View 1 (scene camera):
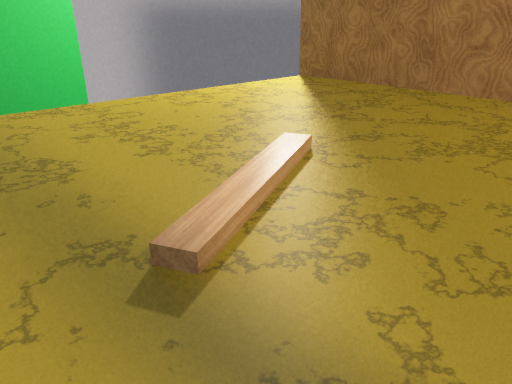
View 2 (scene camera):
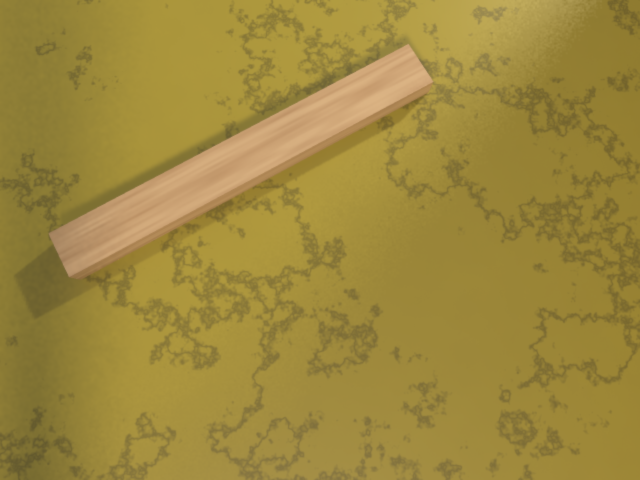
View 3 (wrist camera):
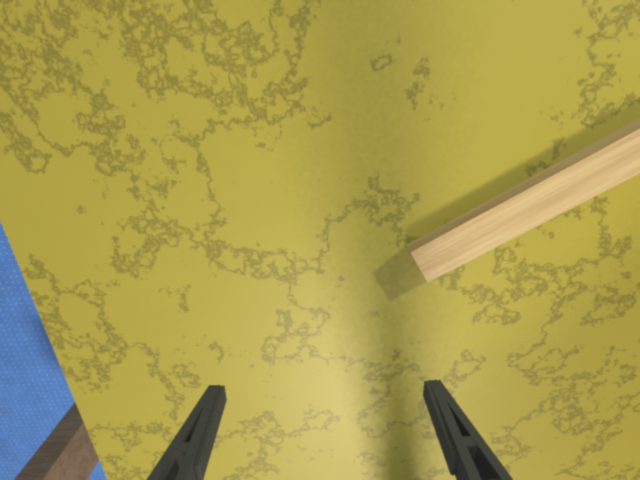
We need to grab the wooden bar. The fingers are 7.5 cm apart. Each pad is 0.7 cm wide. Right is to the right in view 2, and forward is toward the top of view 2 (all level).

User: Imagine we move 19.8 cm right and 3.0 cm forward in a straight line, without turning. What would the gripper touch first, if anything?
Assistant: Nothing
